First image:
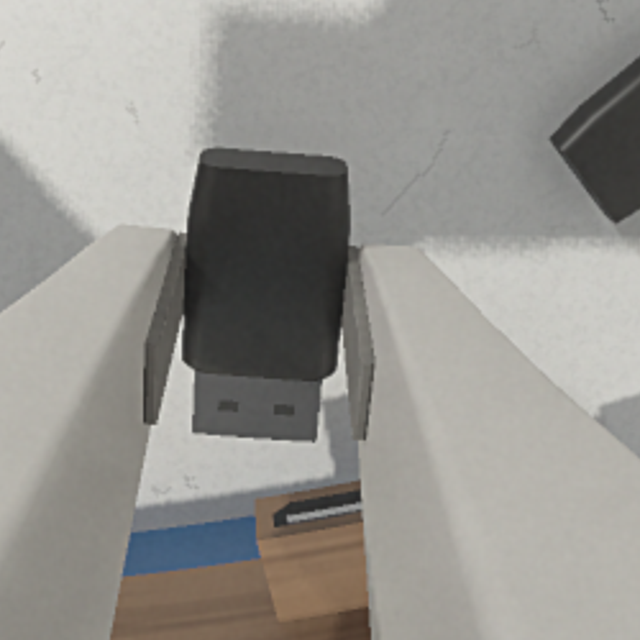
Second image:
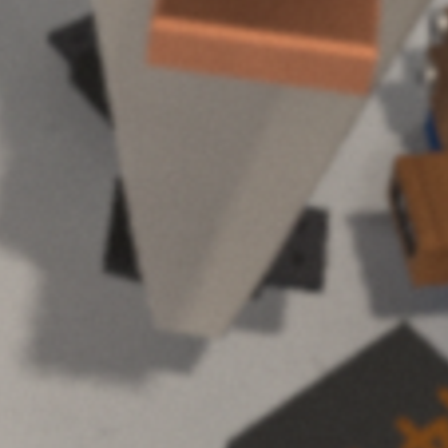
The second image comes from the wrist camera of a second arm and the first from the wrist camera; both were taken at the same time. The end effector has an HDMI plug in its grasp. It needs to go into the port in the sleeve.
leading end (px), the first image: (254, 429)
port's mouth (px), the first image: (331, 506)
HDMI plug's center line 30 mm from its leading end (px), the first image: (271, 187)
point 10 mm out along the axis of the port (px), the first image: (317, 439)
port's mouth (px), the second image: (403, 220)
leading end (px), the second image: (325, 254)
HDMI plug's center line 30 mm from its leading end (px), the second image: (128, 226)
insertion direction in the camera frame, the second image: [0.99, -0.07, 0.10]
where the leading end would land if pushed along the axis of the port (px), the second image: (415, 247)
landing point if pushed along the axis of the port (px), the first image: (277, 523)
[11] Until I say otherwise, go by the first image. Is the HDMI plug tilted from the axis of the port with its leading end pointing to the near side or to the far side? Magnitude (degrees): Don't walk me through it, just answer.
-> far side, 3°
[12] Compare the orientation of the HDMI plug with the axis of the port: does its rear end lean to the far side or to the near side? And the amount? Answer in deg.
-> near side, 3°
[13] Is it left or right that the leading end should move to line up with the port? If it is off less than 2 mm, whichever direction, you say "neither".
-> right
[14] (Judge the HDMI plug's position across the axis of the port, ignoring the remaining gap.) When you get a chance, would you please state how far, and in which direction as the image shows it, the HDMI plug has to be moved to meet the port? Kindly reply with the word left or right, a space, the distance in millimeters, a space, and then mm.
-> right 6.8 mm
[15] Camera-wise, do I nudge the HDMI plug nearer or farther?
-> farther
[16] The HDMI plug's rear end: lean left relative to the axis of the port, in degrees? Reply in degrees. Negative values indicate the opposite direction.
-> -14
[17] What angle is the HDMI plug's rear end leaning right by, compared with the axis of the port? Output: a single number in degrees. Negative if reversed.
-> +14
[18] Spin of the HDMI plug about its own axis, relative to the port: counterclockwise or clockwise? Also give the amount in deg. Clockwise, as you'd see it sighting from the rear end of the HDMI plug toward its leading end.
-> clockwise, 4°
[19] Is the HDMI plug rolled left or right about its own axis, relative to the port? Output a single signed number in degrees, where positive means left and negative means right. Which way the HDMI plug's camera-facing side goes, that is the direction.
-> +4
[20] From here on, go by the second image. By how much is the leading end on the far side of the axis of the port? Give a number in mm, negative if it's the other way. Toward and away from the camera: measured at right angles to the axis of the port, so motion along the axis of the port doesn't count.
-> -5.5
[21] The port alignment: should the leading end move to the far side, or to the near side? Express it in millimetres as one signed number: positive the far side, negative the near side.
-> +5.5
